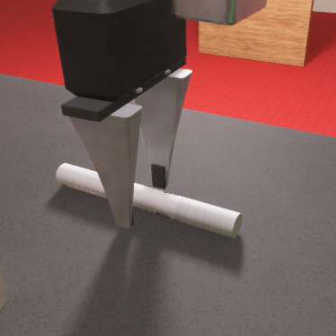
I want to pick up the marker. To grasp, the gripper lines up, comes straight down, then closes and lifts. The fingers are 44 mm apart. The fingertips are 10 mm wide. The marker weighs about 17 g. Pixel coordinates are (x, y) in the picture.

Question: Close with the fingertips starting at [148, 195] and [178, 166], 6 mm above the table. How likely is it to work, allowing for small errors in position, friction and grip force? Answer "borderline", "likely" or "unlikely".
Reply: unlikely
